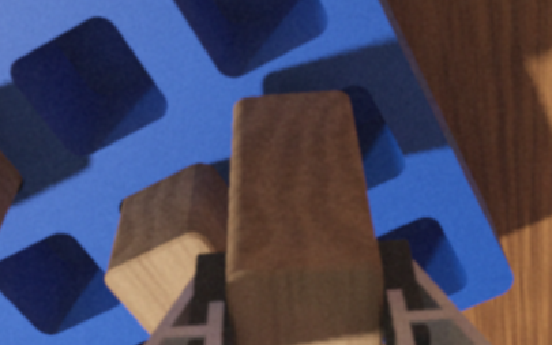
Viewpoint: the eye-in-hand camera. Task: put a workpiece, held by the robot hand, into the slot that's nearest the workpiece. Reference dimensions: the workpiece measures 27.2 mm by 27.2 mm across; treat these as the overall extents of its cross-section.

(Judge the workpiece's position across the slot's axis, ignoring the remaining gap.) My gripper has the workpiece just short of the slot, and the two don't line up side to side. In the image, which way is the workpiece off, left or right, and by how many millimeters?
Left, 9.9 mm
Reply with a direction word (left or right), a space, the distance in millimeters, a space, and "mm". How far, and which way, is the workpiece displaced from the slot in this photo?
left 9.9 mm
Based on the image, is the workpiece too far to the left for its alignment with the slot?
Yes
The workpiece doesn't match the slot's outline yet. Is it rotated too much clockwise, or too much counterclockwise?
It's rotated too much clockwise.
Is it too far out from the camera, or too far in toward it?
Too far in toward the camera, 8.1 mm.
